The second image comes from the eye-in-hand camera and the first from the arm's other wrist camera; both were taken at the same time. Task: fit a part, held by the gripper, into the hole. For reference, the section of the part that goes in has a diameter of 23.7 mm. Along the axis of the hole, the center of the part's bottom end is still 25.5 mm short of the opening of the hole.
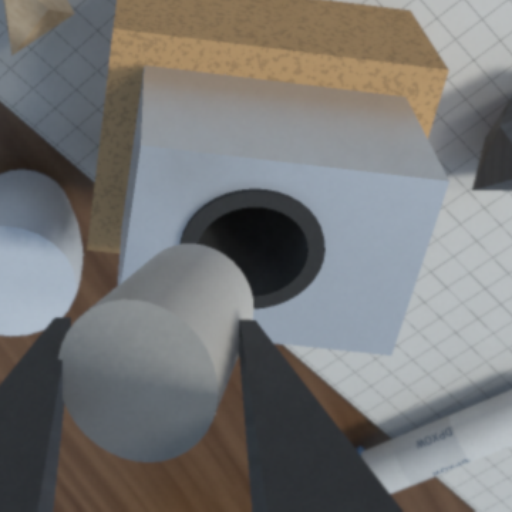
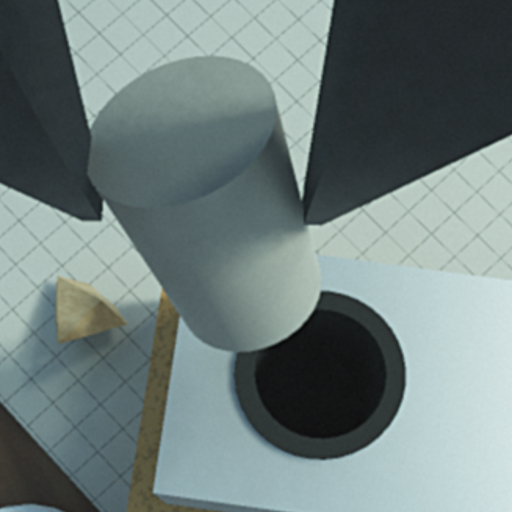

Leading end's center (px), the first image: (193, 302)
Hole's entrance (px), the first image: (252, 253)
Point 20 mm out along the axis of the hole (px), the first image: (261, 316)
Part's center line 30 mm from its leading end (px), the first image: (144, 369)
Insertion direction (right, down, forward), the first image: [0.01, -0.45, 0.89]
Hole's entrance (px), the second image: (320, 373)
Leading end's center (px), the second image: (249, 290)
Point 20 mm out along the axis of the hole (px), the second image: (333, 349)
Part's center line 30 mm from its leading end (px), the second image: (189, 153)
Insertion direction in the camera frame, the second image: [0.00, 0.17, 0.99]
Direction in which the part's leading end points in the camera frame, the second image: [0.28, 0.48, 0.83]
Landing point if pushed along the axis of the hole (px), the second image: (246, 329)
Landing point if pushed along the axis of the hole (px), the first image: (189, 221)

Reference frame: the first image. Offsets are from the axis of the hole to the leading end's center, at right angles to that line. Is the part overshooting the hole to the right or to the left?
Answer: left

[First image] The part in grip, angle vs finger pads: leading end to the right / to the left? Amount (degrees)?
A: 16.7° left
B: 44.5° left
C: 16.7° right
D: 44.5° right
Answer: C

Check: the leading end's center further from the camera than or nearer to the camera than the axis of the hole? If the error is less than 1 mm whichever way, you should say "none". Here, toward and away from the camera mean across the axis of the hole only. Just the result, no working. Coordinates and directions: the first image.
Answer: Nearer

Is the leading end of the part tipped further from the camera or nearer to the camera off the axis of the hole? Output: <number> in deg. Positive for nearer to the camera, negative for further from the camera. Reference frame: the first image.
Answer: -22.0

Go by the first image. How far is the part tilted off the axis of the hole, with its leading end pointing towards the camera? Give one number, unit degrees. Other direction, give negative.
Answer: -22.0

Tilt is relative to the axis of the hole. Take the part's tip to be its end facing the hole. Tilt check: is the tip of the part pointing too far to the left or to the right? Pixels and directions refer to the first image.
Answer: right

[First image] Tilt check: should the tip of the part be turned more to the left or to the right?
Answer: left

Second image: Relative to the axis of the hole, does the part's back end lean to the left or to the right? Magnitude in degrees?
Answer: Left, 16.3°

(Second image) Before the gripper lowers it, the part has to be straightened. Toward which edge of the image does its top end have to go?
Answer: Right
